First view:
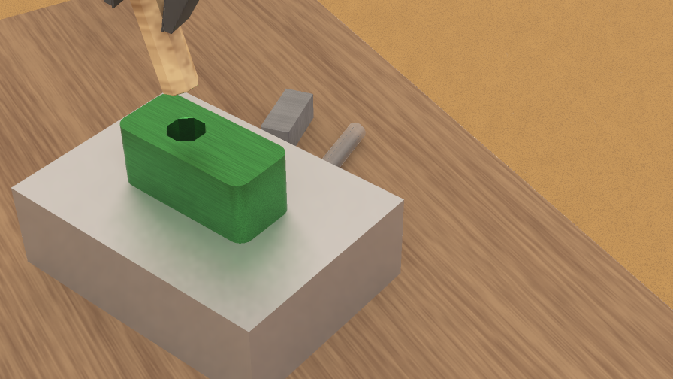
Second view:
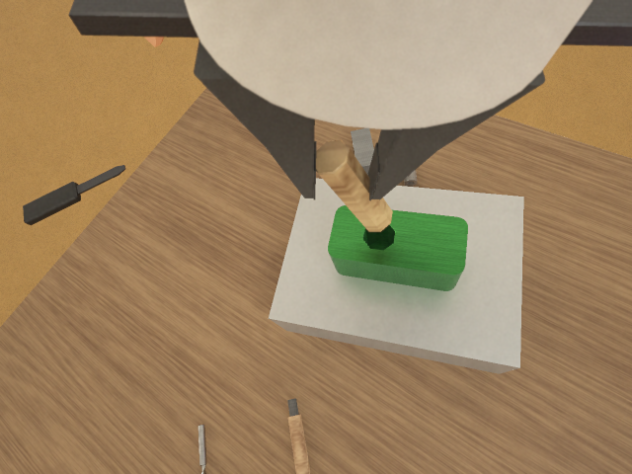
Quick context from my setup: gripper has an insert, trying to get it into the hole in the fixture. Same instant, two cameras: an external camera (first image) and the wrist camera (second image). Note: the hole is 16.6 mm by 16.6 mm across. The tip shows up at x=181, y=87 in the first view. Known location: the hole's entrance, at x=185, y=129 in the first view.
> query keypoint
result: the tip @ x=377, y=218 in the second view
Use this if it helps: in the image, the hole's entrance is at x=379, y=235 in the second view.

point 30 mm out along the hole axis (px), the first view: x=180, y=70
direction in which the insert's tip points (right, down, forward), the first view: [0.24, 0.84, 0.49]
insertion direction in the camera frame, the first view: [0.00, 0.77, 0.63]
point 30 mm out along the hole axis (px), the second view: x=376, y=209
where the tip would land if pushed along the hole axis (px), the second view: x=379, y=235
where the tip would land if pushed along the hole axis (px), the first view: x=185, y=129

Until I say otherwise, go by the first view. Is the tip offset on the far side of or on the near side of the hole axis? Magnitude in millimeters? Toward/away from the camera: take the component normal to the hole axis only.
near side, 0.2 mm

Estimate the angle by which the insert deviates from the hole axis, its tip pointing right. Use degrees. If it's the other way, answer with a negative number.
13

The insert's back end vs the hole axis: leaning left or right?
left

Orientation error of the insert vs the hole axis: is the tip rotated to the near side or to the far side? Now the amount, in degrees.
near side, 11°

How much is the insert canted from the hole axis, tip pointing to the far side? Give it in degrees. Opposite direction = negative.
-11
